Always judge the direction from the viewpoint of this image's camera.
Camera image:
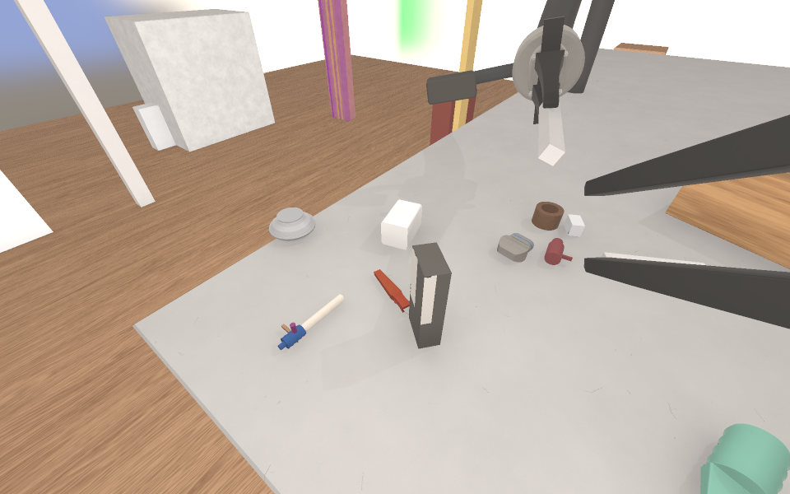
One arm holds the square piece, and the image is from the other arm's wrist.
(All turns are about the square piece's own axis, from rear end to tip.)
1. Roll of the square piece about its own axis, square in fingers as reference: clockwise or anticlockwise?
clockwise

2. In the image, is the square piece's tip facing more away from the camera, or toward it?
toward
